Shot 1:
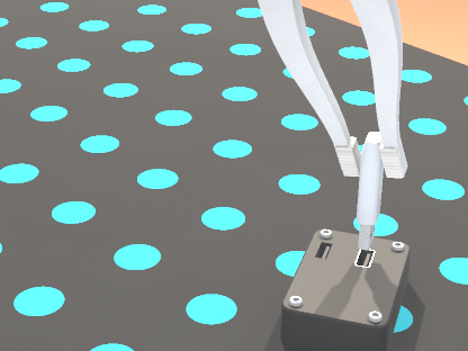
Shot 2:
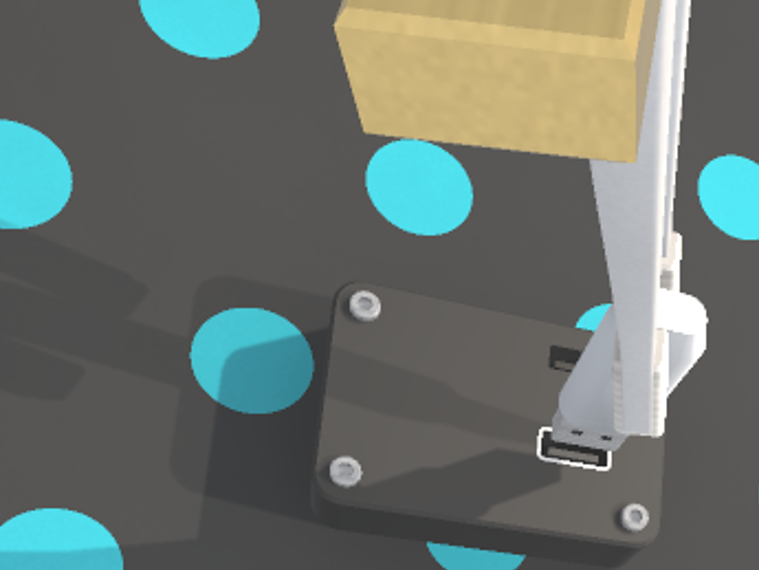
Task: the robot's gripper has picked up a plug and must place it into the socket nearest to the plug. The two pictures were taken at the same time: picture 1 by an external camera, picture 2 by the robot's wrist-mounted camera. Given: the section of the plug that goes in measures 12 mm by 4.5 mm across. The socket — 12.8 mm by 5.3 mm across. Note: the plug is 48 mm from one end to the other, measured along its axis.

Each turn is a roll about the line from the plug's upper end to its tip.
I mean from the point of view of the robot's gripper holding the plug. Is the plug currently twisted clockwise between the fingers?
no
